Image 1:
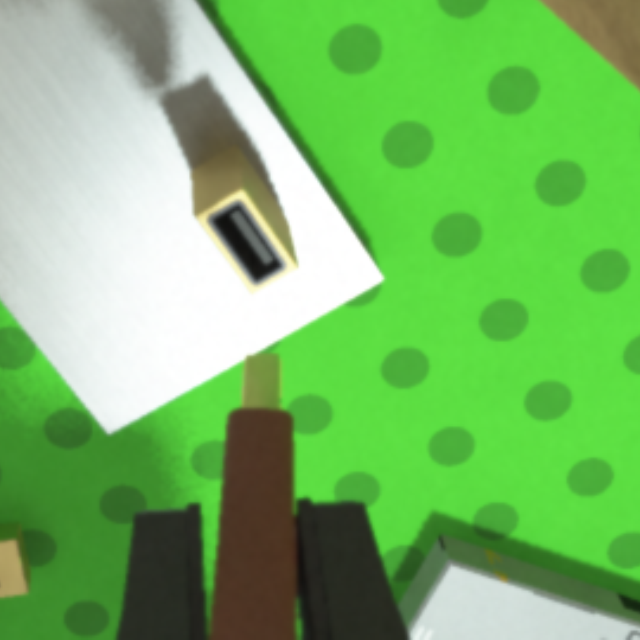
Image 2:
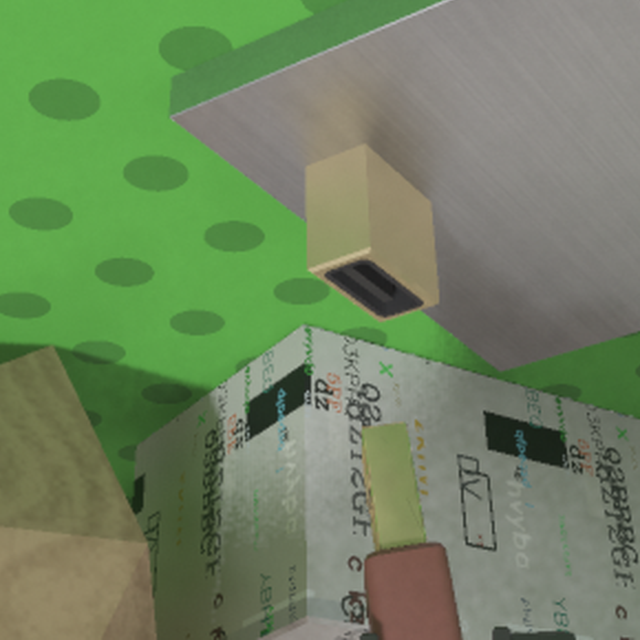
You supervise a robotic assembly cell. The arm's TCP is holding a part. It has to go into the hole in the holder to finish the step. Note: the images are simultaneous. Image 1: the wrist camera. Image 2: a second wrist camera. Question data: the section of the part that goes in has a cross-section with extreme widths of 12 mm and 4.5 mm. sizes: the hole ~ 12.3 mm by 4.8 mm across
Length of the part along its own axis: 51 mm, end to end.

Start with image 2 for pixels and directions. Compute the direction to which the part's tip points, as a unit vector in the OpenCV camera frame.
[-0.15, -0.77, 0.62]
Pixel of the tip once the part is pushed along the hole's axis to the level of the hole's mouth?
[373, 252]
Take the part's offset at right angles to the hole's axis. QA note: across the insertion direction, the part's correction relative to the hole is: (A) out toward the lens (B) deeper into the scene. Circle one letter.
B
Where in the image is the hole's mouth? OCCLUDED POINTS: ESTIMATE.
[375, 289]
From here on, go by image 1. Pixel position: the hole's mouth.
[247, 243]
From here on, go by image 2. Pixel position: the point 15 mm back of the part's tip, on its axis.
[408, 600]
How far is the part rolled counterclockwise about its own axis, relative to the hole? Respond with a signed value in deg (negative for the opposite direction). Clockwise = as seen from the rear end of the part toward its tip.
-30.8
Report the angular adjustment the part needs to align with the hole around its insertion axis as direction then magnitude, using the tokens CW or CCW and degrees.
CCW 30.8
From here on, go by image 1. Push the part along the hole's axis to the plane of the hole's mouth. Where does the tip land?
[249, 295]
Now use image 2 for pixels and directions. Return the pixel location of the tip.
[383, 446]
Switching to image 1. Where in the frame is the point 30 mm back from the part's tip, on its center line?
[257, 580]
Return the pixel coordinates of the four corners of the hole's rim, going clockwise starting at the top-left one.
[210, 219], [238, 202], [283, 266], [255, 282]
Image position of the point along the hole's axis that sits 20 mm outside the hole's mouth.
[259, 323]
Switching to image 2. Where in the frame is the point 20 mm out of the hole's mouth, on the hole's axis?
[383, 455]
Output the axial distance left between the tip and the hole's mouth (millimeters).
22.4 mm
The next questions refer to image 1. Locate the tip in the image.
[262, 393]
